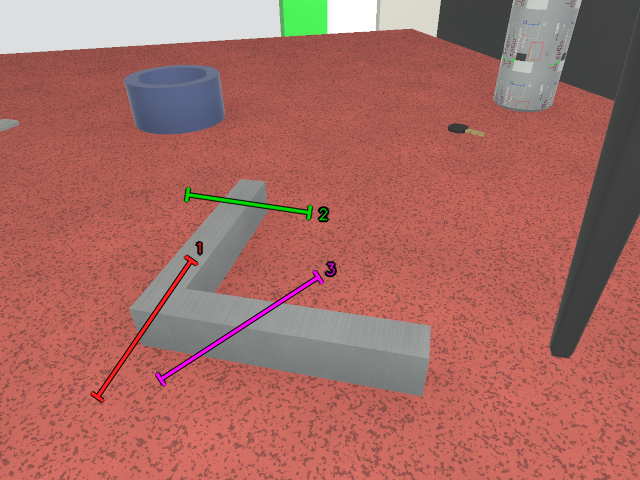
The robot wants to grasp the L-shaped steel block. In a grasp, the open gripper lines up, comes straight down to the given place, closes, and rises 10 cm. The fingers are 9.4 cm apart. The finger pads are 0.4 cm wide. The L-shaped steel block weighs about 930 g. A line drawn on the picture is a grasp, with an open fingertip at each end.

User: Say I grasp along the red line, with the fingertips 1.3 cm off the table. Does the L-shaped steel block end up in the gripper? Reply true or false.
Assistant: false
